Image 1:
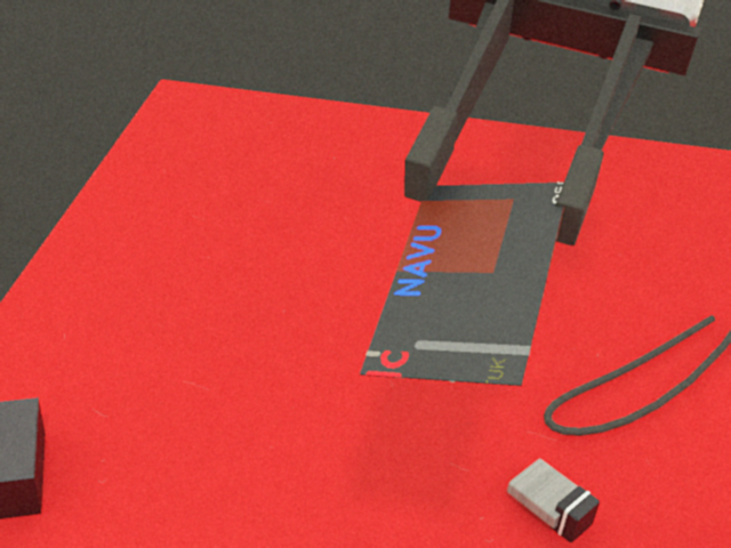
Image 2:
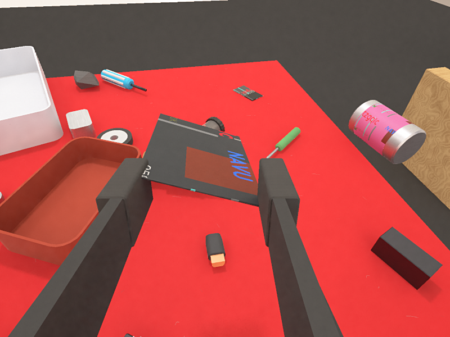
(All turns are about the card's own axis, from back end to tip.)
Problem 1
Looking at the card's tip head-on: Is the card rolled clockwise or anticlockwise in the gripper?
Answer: Anticlockwise
